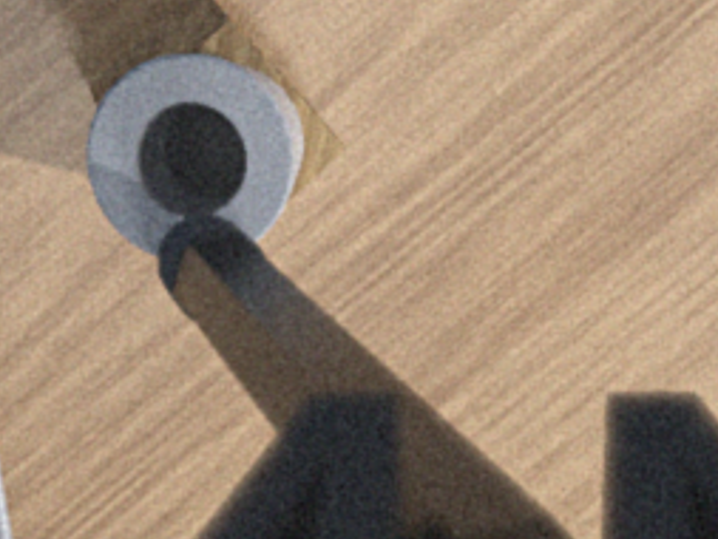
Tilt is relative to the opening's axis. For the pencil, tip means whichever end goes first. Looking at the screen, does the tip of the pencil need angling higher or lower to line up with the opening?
Lower
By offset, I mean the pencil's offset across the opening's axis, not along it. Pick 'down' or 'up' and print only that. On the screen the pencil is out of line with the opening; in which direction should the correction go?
up
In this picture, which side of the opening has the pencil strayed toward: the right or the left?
It has strayed toward the right.
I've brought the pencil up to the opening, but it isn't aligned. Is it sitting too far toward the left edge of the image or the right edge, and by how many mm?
The right edge, 1.3 mm
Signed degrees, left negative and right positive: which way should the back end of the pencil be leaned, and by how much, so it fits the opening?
-11°
